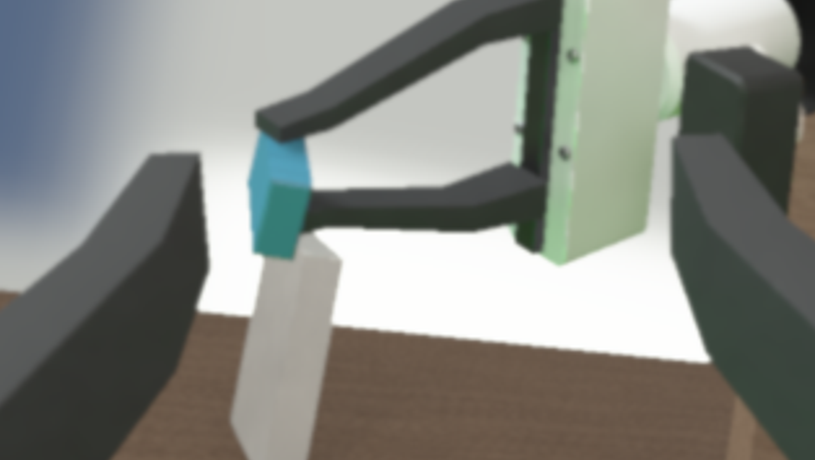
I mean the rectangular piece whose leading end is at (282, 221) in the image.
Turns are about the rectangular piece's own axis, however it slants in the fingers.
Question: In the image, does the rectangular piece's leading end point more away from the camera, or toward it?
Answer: toward
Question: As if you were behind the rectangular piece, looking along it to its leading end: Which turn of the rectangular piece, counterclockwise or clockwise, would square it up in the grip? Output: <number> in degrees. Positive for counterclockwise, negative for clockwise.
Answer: -12
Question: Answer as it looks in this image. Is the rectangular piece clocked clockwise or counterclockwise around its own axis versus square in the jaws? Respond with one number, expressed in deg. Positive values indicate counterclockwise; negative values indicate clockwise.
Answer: -12
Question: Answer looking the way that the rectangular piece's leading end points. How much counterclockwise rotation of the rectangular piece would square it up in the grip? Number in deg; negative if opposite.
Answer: -12
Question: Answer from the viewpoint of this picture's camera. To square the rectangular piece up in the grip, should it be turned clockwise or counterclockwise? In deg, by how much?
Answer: counterclockwise, 12°
